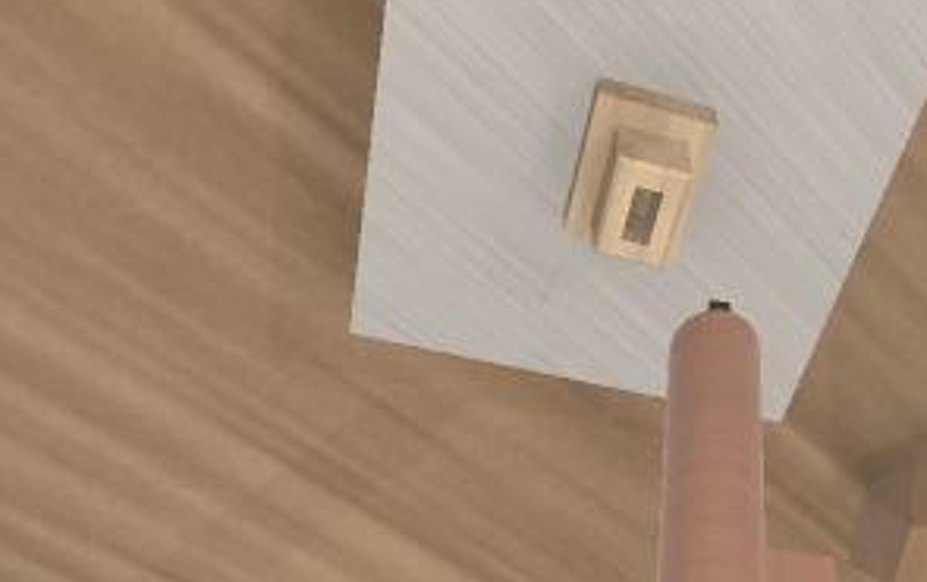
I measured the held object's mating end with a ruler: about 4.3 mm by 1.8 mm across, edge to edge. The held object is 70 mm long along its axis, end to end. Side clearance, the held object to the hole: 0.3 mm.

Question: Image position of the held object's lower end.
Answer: [714, 321]

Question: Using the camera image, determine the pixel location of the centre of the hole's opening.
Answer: [641, 216]

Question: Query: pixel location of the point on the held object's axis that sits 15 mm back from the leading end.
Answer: [713, 434]

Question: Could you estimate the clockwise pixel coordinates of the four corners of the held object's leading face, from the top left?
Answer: [709, 298], [730, 301], [719, 343], [699, 339]

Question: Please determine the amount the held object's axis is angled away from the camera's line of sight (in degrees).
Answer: 35.1

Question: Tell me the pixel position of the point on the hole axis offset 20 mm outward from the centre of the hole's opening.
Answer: [654, 364]

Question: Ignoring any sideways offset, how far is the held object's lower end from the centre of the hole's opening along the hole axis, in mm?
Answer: 3 mm

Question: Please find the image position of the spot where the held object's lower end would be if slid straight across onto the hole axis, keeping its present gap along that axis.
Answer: [643, 234]

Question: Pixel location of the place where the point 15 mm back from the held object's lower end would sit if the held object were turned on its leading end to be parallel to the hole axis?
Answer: [730, 431]

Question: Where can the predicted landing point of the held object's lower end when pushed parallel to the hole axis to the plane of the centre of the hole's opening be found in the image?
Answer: [712, 303]

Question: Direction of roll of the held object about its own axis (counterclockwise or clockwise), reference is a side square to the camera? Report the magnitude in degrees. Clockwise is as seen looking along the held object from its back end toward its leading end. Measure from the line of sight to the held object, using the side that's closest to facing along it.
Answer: 11.1° clockwise

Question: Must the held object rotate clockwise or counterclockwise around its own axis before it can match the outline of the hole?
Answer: Clockwise

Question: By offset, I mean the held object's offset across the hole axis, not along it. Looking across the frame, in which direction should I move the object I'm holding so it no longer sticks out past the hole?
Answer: To the left.

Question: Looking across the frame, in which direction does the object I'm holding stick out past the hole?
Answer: To the right.

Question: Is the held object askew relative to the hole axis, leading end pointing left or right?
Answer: Right

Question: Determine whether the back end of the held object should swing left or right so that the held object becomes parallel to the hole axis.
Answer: Right

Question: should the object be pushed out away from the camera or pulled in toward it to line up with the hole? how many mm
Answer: pulled in toward the camera, 9 mm

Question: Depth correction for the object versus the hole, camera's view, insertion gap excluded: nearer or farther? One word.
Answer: nearer
